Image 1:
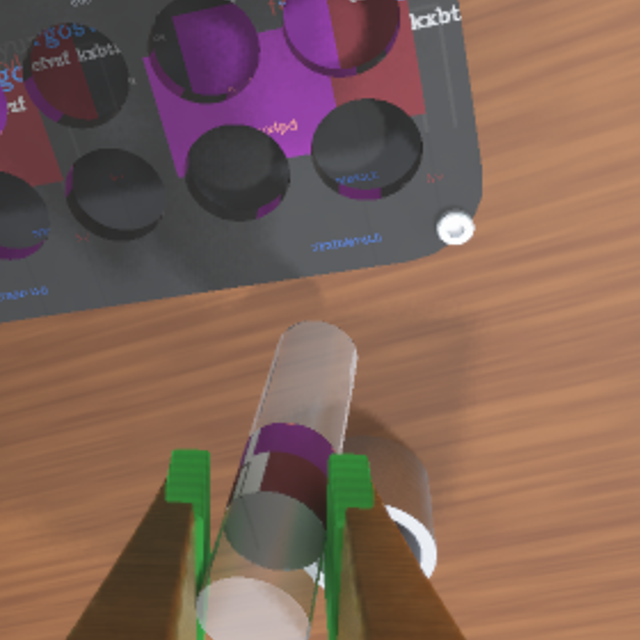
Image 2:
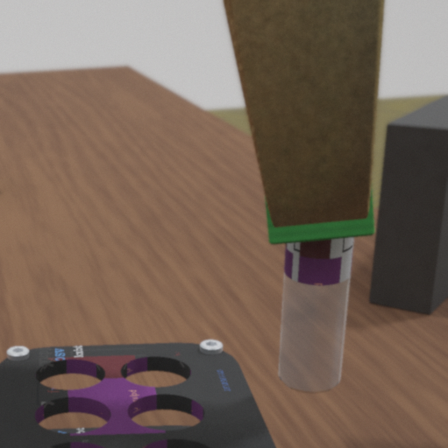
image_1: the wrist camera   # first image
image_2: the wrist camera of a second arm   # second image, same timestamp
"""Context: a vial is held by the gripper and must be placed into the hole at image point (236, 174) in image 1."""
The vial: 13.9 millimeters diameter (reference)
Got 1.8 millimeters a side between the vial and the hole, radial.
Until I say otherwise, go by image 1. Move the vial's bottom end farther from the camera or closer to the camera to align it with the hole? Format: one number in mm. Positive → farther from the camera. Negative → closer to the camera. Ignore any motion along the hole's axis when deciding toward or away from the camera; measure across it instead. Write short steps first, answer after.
Image 1: tip at [317, 351], hole at [236, 174]
Image 2: tip at [309, 378], hole at [165, 411]
Let g be the gap along the axis, d the offset away from image 1's camera, and s the offset to the right in image 1
s ≈ 17.8 mm
In image 1 it looks 25.8 mm out along the axis: 0.43 g + 0.89 d - 0.13 s = 25.8
In image 2 it looks 8.5 mm out along the axis: 0.88 g - 0.11 d + 0.46 s = 8.5
Solving: g = 4.1 mm, d = 29.6 mm
So: -29.6

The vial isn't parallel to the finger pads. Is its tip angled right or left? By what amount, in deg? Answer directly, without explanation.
Right, 10°

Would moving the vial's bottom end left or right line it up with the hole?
Left

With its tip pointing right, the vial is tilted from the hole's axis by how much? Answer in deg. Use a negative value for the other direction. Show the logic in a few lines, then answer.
Tip at [317, 351]
50 mm back along its center line: [261, 583]
If it were straight, that would be at [303, 590]
The difference has a component of 42.3 px left
At about 8.13 px/mm, that's 42.3 / 8.13 = 5.2 mm
Its back end leans asin(5.2 / 50) = 6° that way, so its tip points right
So: 6

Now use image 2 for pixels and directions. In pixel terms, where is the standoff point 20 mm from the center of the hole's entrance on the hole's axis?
[166, 331]

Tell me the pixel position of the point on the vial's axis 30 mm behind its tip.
[317, 262]

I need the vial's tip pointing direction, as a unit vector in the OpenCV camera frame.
[0.07, 0.88, 0.47]

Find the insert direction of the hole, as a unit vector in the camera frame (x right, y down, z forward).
[0.04, 0.92, 0.38]

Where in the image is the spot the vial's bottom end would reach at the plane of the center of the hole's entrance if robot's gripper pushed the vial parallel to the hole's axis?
[307, 393]

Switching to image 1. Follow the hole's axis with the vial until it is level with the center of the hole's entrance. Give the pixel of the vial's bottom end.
[318, 338]

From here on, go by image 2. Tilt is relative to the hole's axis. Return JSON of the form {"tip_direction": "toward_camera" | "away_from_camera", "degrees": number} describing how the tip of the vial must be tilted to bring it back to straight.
{"tip_direction": "toward_camera", "degrees": 6}
